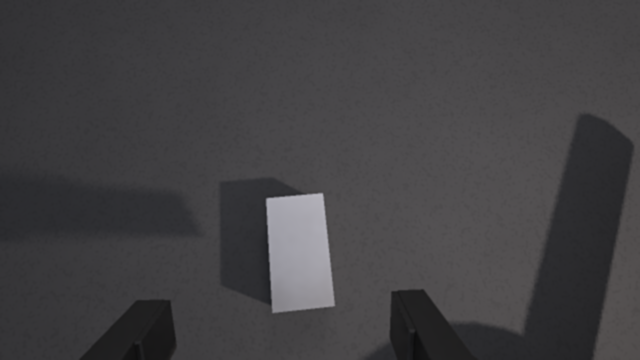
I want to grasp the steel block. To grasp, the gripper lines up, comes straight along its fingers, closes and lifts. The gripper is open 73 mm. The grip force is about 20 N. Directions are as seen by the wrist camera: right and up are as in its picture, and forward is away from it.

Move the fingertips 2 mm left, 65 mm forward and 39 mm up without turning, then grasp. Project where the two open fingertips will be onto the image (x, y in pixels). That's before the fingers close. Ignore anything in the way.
(226, 196) and (360, 192)

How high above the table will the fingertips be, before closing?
24 mm

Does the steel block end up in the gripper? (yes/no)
yes

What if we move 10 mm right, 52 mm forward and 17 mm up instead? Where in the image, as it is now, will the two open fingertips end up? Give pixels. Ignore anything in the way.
(242, 241) and (387, 237)

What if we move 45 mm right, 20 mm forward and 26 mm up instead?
(309, 234) and (488, 228)

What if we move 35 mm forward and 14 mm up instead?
(210, 256) and (373, 251)

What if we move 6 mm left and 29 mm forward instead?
(191, 293) and (362, 286)

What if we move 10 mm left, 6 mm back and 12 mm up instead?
(135, 295) and (364, 286)
